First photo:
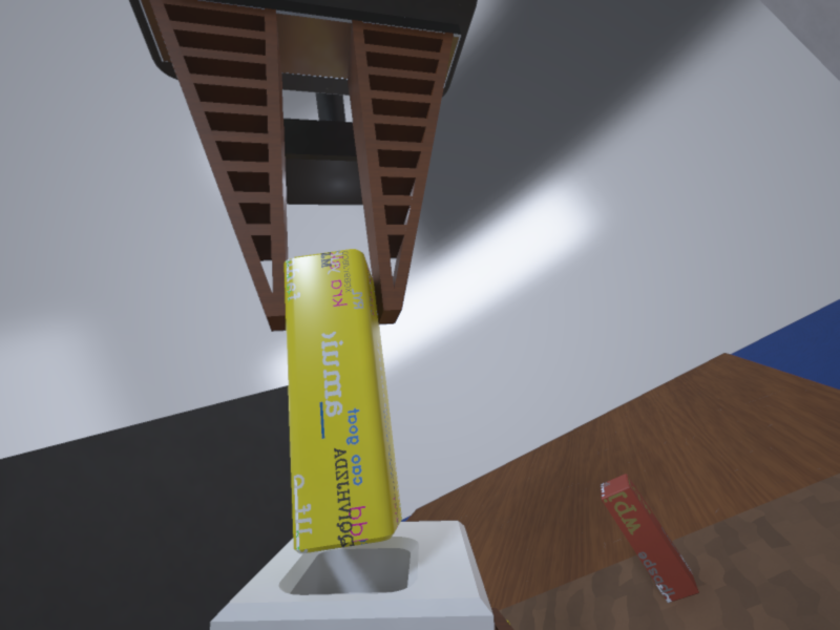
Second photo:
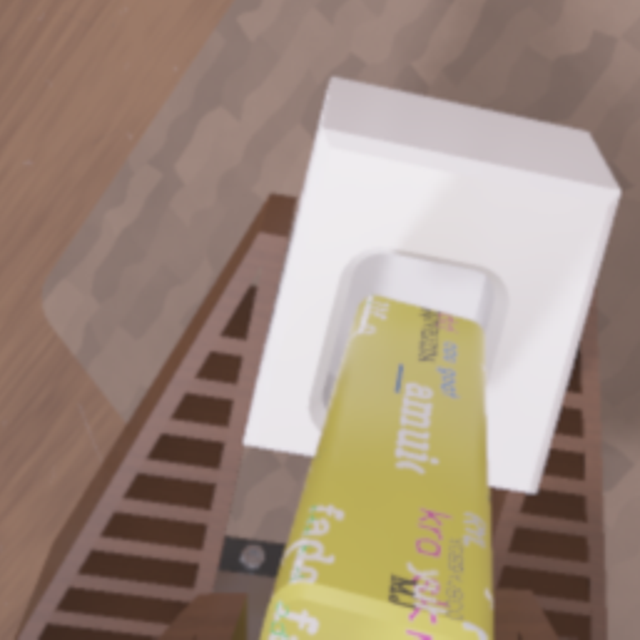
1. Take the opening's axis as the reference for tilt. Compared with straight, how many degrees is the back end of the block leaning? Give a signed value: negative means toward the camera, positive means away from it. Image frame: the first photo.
+8.1°
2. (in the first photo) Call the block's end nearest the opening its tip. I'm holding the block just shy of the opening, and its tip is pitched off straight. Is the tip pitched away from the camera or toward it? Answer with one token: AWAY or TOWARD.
TOWARD
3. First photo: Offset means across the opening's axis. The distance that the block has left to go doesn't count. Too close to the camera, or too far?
Too close.
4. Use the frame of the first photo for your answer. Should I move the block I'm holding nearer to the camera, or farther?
I should move it farther.
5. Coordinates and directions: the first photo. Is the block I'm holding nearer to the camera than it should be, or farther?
It's nearer than it should be.
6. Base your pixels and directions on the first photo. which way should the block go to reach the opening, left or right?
right
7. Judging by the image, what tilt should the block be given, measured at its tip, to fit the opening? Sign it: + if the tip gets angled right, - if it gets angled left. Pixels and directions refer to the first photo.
-5.6°
